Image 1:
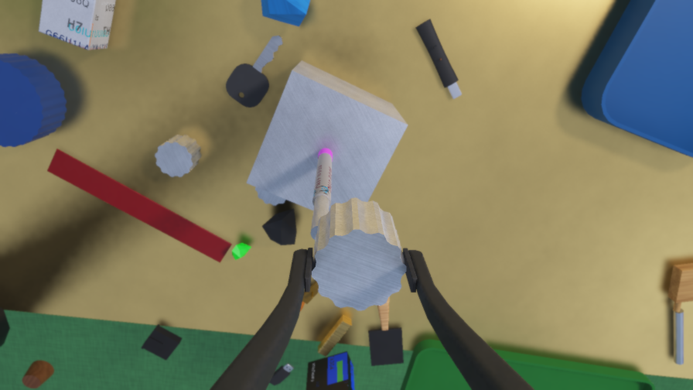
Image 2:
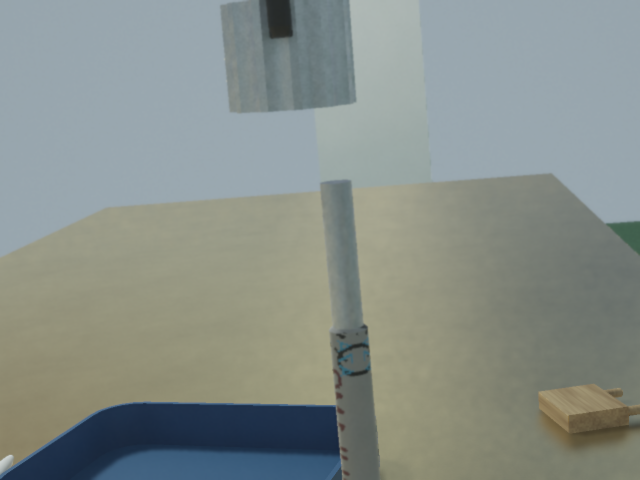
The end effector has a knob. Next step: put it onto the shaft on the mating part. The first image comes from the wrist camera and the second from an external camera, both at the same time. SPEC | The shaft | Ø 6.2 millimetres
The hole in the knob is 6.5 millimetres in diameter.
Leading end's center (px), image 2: x=293, y=107
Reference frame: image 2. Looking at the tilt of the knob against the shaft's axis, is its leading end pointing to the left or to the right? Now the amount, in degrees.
1° left
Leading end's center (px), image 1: x=356, y=235
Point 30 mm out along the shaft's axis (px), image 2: x=321, y=25
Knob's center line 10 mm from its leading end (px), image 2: x=289, y=57
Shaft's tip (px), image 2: x=335, y=181
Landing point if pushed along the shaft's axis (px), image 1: x=354, y=216
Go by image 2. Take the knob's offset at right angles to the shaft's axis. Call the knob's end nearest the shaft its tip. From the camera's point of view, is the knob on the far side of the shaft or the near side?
The far side
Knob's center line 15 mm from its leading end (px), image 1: x=358, y=259
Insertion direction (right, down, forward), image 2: [0.09, 0.98, 0.16]
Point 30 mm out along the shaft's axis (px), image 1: x=315, y=280
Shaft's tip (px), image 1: x=319, y=233
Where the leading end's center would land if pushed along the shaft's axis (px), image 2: x=299, y=178
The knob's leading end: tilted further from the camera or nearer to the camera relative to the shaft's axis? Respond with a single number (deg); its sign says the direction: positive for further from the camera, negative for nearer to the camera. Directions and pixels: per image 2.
1
